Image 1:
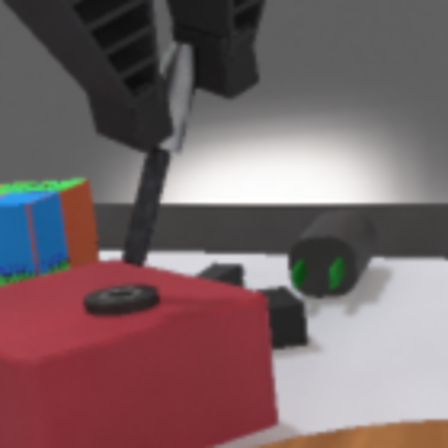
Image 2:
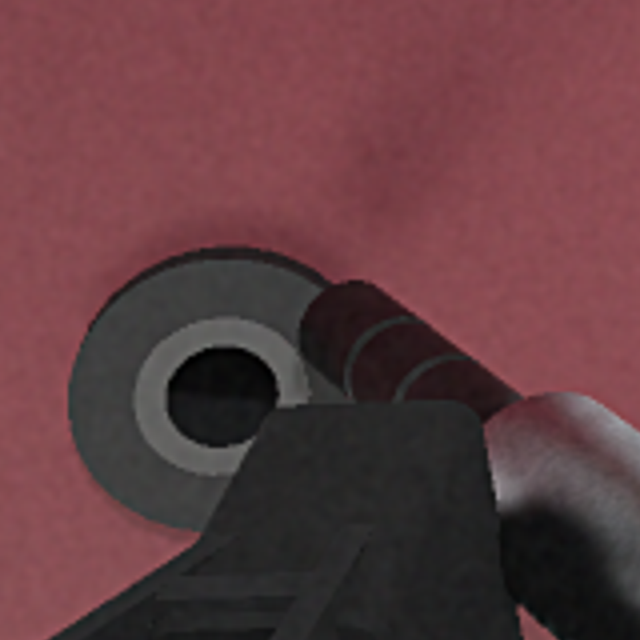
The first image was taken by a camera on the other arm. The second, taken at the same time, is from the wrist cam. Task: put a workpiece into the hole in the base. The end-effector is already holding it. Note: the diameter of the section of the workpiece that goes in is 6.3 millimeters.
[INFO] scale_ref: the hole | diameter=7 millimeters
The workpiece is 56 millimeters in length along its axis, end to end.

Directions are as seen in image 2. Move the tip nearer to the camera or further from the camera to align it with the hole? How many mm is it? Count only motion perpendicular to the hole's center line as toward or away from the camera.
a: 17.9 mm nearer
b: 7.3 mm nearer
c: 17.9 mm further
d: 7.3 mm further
d

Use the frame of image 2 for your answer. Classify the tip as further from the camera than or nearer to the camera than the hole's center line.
nearer

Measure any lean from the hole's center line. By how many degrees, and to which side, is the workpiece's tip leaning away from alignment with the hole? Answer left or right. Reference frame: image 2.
22 degrees, left

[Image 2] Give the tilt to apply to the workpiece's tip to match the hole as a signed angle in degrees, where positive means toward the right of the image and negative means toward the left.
+22°
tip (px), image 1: (132, 264)
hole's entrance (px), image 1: (120, 294)
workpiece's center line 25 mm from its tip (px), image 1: (155, 168)
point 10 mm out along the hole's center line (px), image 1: (115, 254)
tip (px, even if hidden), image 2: (342, 323)
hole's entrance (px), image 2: (222, 396)
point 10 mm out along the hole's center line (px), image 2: (210, 448)
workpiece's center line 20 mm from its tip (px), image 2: (466, 424)
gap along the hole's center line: 5.1 mm
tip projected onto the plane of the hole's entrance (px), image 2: (344, 300)
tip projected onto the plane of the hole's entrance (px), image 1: (135, 283)
